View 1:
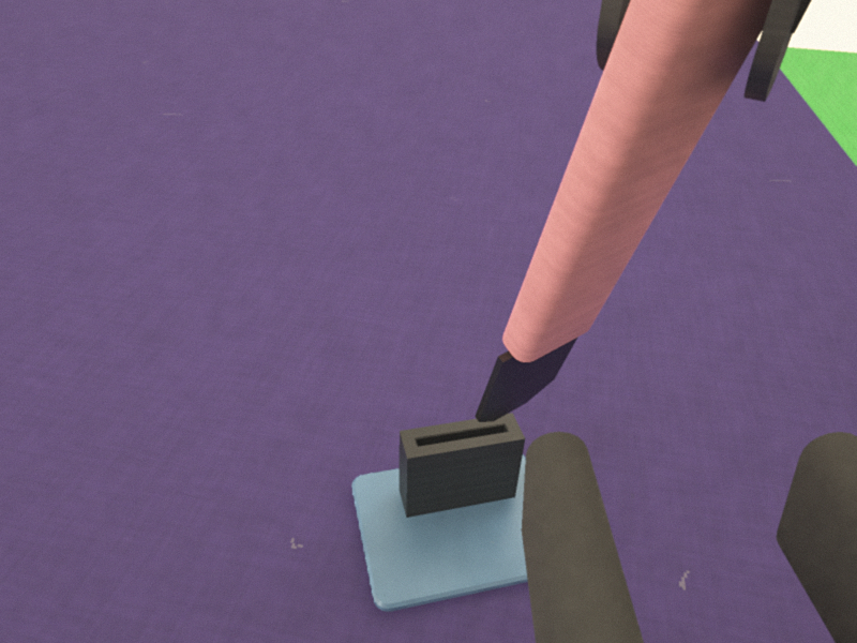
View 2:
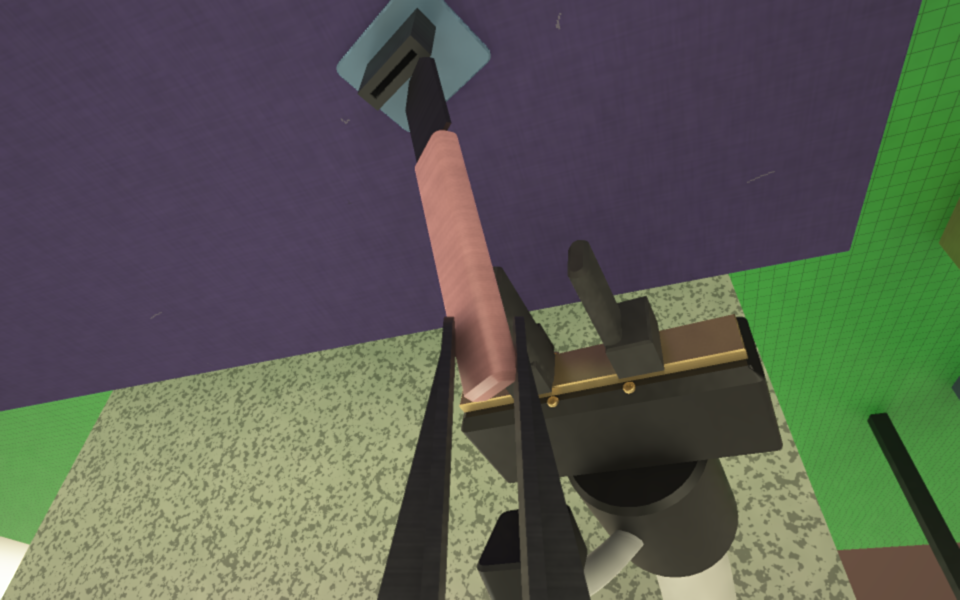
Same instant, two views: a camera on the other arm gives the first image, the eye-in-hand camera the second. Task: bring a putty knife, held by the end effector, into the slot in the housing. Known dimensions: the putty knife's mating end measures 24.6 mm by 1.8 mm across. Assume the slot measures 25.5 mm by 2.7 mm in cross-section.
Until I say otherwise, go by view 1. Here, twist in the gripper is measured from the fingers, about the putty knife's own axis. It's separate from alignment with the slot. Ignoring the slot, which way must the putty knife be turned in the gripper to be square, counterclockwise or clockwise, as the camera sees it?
It must be turned counterclockwise in the gripper.
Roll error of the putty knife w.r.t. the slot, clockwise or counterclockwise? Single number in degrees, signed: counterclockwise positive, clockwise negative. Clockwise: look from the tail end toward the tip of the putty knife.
20
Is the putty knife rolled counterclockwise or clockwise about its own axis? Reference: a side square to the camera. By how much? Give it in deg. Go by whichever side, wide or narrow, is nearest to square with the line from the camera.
clockwise, 31°
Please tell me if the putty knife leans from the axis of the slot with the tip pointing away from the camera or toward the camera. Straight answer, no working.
away
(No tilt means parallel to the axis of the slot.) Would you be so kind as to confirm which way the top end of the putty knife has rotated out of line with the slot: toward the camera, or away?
Toward
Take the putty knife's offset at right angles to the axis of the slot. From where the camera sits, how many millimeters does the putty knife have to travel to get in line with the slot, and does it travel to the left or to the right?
12 mm, to the left
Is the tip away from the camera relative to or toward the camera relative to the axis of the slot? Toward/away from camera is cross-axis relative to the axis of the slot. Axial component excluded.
away
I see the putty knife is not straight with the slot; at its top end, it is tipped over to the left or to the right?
It is tipped to the right.
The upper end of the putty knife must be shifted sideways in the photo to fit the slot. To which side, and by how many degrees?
Left, 7°
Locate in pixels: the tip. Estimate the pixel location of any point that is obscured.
[508, 411]
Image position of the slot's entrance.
[462, 434]
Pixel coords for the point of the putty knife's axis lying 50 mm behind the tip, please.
[560, 304]
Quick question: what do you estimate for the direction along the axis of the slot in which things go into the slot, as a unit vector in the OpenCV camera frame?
[-0.03, 0.80, 0.60]
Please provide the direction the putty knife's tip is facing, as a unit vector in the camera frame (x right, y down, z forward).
[-0.11, 0.55, 0.83]
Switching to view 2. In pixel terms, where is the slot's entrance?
[393, 75]
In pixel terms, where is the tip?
[415, 70]
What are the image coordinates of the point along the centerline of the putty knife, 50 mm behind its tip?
[441, 177]
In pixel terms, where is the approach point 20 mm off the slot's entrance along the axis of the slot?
[386, 102]
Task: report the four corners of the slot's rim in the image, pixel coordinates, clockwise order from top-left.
[411, 49], [417, 55], [375, 98], [370, 94]
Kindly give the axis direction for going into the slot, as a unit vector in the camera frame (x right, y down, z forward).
[0.01, -0.76, 0.64]
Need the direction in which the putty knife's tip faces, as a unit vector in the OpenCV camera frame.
[-0.22, -0.88, 0.41]
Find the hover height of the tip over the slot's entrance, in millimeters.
9 mm
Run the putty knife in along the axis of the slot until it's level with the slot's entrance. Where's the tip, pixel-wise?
[417, 58]
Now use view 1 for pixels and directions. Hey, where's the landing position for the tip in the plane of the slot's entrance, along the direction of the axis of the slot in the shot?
[505, 434]
